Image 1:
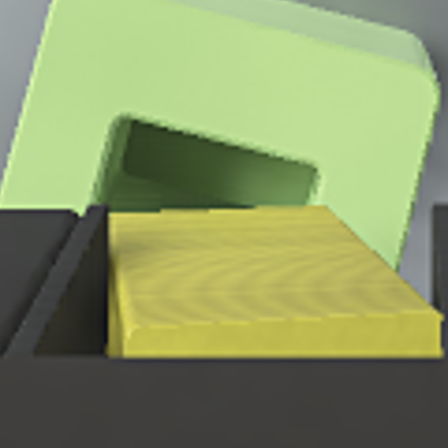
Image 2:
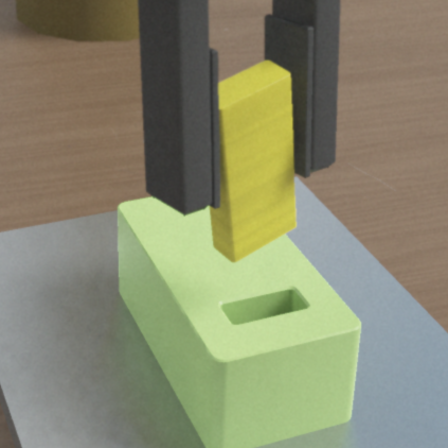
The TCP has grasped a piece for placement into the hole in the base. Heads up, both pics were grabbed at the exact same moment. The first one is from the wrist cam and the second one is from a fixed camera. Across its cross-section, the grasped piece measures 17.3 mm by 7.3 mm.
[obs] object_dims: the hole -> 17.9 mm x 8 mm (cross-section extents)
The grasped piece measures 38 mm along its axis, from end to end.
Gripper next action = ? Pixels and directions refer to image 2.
Swing the piece's rear end 5° to the right and 9° away from the viewer, pivoting on its tip. Twist it 14° clockwise, as seen from its rear end. Move the piece 2.7 mm to the right. Then guide it straight in.
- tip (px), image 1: (217, 260)
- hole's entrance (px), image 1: (208, 189)
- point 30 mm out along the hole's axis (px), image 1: (173, 281)
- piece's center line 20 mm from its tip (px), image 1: (249, 317)
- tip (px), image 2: (255, 236)
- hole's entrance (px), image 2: (263, 304)
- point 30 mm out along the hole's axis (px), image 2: (270, 184)
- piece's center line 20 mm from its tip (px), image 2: (249, 159)
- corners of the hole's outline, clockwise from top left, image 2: (218, 303), (293, 286), (309, 306), (233, 324)
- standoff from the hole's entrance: 17.4 mm
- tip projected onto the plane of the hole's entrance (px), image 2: (251, 304)
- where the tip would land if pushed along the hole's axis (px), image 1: (233, 209)
